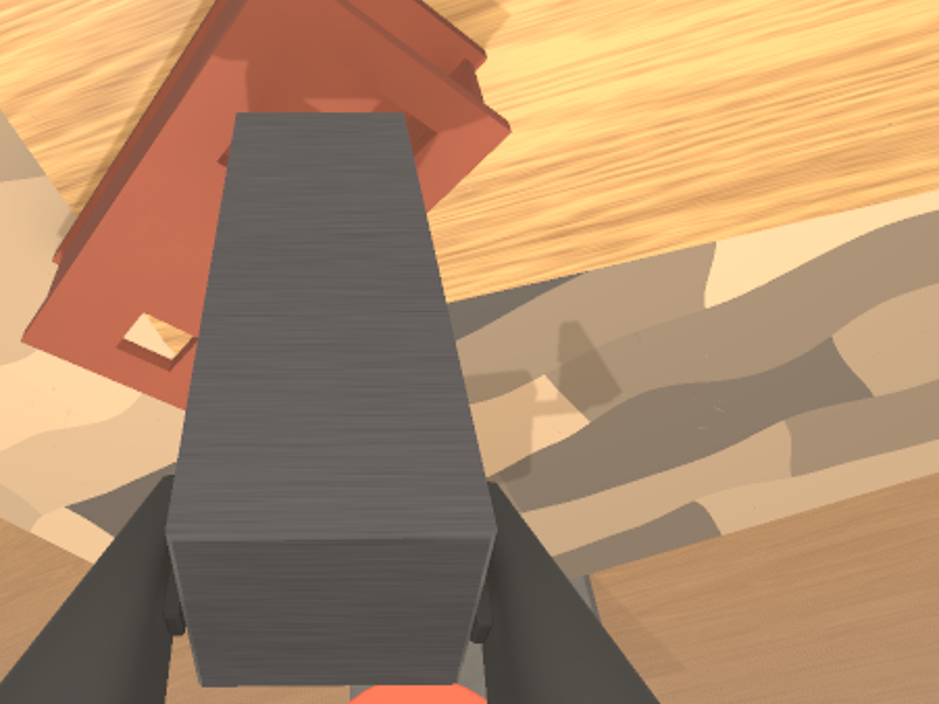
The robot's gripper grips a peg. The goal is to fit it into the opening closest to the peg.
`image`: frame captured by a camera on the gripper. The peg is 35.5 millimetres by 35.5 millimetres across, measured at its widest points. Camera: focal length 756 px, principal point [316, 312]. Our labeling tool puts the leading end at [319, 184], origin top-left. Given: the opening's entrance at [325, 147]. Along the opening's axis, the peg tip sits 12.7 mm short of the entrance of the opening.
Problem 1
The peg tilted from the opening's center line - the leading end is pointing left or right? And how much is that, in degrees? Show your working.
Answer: Leading end at [319, 184]
50 mm back along its center line: [323, 327]
If it were straight, that would be at [318, 346]
The difference has a component of 4.5 px right
At about 5.6 px/mm, that's 4.5 / 5.6 = 0.8 mm
Its back end leans asin(0.8 / 50) = 1° that way, so its leading end points left
So: 1° left

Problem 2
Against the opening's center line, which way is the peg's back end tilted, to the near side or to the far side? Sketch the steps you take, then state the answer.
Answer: If it were straight, the peg would be seen about 35° from end-on
It's seen about 30° from end-on
Its back end leans 35 - 30 = 5° to the near side, so its leading end points to the far side
So: near side

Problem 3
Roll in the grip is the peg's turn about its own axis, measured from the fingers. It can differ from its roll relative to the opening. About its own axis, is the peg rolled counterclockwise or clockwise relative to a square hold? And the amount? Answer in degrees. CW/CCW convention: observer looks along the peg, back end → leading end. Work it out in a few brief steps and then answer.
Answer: Across its leading end, its midline runs from [244, 184] to [394, 183]
Square in the fingers, that would run from [244, 184] to [394, 184]
So it's rolled about 0°
So: 0°

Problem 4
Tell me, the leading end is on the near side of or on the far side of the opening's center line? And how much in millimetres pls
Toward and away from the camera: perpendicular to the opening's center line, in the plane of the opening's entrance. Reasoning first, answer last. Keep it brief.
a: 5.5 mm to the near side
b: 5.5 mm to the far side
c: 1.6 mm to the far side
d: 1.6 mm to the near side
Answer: Leading end at [319, 184], opening at [325, 147]
Gap along the axis ≈ 12.7 mm
Pushed straight in, it lands at [320, 153]
Its miss has a component of 5.7 px to the far side
Scale that way ≈ 3.6 px/mm
Offset = 5.7 / 3.6 = 1.6 mm
So: c

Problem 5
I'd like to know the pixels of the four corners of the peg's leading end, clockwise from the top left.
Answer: [239, 114], [399, 113], [390, 245], [249, 246]

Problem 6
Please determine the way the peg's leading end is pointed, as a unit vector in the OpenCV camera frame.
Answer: [-0.01, -0.64, 0.77]

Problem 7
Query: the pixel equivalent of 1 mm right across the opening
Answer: 4.2
